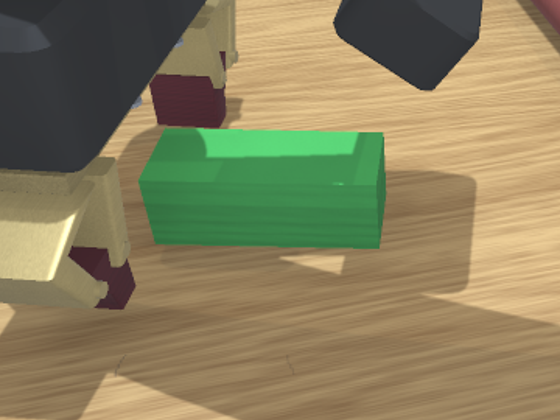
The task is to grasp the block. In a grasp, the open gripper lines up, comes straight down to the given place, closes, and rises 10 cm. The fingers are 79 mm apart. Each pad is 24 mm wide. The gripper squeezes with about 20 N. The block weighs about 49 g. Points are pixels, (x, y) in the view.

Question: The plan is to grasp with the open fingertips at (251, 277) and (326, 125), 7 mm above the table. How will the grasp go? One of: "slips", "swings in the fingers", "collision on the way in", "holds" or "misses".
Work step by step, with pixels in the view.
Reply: Way in: clear.
The fingers overlap it by 20 mm from their tips.
Width at the pads: 29 mm
Once gripped, the pads press on it head-on.
Weight: about 49 g
Center of mass: (270, 187), 5 mm horizontally from the middle of where it's gripped
The pads can hold that.
Answer: holds
